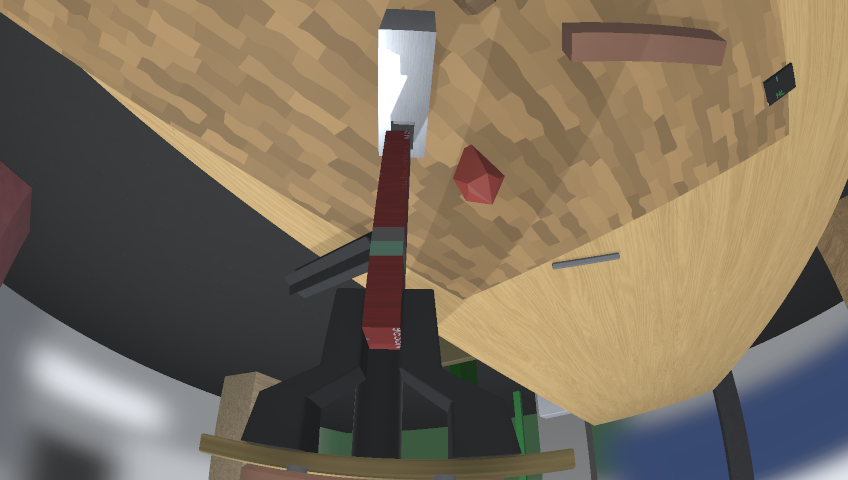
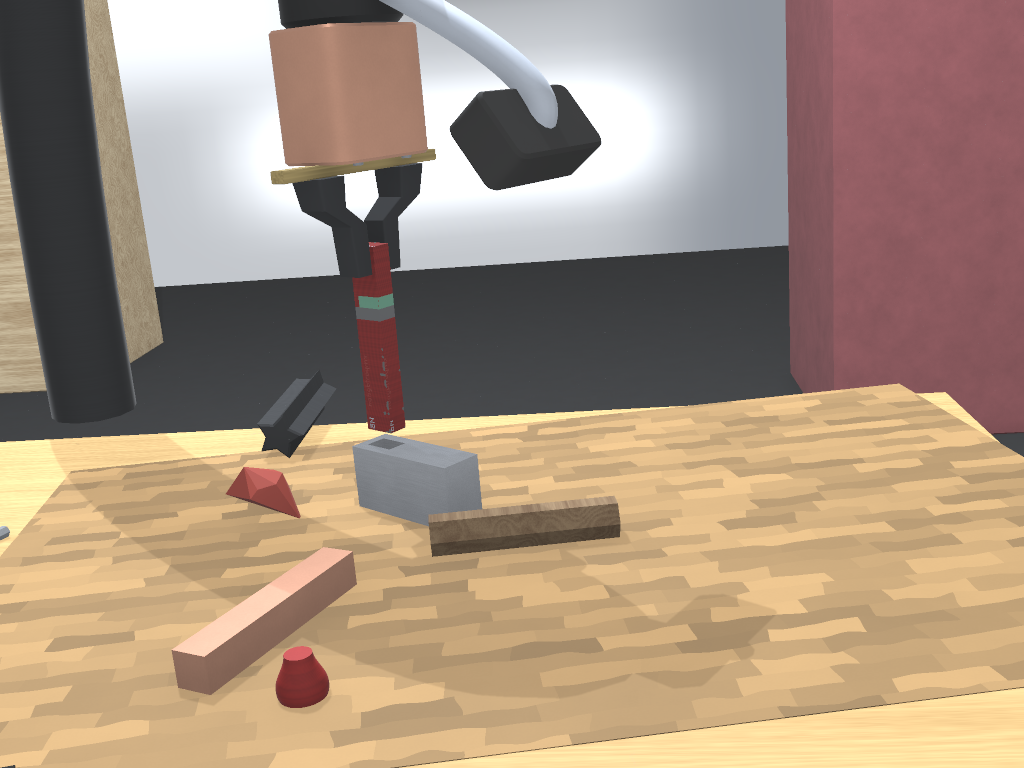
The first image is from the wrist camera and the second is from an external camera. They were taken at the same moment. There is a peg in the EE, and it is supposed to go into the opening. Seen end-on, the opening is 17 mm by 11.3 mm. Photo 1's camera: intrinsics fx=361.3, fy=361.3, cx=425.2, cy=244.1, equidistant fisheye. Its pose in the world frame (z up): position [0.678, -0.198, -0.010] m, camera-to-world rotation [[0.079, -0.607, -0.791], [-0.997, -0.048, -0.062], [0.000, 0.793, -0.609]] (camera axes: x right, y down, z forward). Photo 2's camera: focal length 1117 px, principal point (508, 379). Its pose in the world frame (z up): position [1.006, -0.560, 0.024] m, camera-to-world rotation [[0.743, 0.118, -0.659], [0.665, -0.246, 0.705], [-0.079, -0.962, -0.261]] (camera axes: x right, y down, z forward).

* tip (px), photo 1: (398, 144)
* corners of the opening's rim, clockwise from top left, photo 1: (391, 120), (414, 121), (412, 149), (390, 148)
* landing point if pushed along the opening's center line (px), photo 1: (399, 134)
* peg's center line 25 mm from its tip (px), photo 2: (382, 382)
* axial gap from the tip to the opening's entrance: 8.4 mm
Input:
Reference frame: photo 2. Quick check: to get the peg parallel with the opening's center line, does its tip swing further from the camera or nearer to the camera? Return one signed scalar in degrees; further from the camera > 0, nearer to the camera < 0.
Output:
-1
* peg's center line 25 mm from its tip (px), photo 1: (395, 178)
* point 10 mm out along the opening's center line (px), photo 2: (384, 425)
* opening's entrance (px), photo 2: (386, 443)
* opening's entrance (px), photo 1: (402, 135)
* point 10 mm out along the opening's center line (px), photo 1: (401, 147)
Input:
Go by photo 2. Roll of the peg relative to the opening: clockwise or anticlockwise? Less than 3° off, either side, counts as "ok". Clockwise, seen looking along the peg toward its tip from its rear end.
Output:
anticlockwise
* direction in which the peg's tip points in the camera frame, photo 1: [0.00, -0.78, 0.62]
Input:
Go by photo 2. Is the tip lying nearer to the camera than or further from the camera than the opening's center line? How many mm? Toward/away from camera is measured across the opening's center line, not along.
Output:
0.7 mm further
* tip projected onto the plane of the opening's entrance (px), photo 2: (388, 443)
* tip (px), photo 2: (386, 428)
